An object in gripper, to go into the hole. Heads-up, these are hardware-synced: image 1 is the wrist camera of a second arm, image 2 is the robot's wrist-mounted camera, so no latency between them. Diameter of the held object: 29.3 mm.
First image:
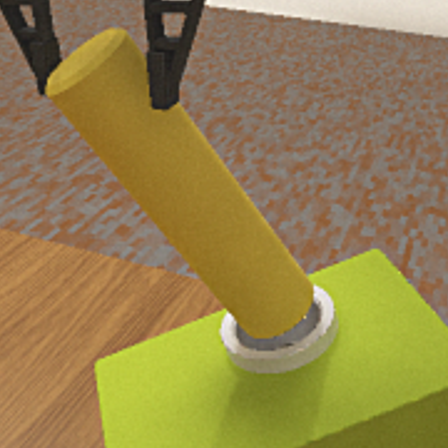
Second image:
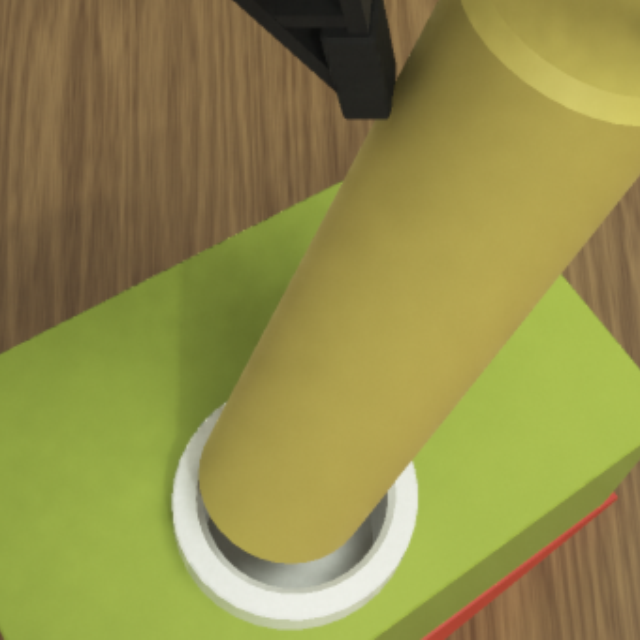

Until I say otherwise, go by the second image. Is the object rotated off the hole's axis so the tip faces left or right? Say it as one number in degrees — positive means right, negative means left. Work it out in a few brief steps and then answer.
Tip at (282, 483)
50 mm back along its center line: (385, 326)
If it were straight, that would be at (298, 357)
The difference has a component of 81.6 px right
At about 7.31 px/mm, that's 81.6 / 7.31 = 11.2 mm
Its rear end leans asin(11.2 / 50) = 13° that way, so its tip points left
=> -13
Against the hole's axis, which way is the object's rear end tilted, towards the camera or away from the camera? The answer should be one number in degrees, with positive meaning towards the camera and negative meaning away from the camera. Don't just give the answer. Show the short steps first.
Tip at (282, 483)
50 mm back along its center line: (385, 326)
If it were straight, that would be at (298, 357)
The difference has a component of 48.3 px away from the camera
At about 6.63 px/mm, that's 48.3 / 6.63 = 7.3 mm
Its rear end leans asin(7.3 / 50) = 8° that way, so its tip points towards the camera
=> -8
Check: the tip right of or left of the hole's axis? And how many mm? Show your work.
Tip at (282, 483), hole at (297, 492)
Gap along the axis ≈ 3.9 mm
Pushed straight in, it lands at (281, 491)
Its miss has a component of 16.6 px left
Scale that way ≈ 5.86 px/mm
Offset = 16.6 / 5.86 = 2.8 mm
=> Left, 2.8 mm
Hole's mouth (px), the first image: (275, 318)
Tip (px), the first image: (280, 310)
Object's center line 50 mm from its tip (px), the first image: (202, 210)
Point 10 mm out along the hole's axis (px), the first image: (268, 296)
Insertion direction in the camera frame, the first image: [0.33, 0.80, 0.51]
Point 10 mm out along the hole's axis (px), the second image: (301, 472)
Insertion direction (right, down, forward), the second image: [-0.17, 0.56, 0.81]
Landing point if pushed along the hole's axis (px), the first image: (283, 318)
